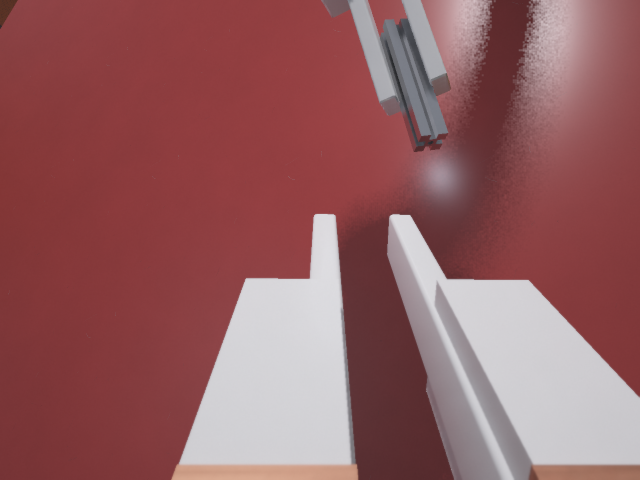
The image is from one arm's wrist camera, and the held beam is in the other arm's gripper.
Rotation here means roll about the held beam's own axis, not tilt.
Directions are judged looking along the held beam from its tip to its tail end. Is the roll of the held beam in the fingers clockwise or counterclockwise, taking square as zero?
Clockwise

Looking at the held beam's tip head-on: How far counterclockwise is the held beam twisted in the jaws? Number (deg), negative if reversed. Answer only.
-29.4

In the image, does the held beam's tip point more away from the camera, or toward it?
Toward
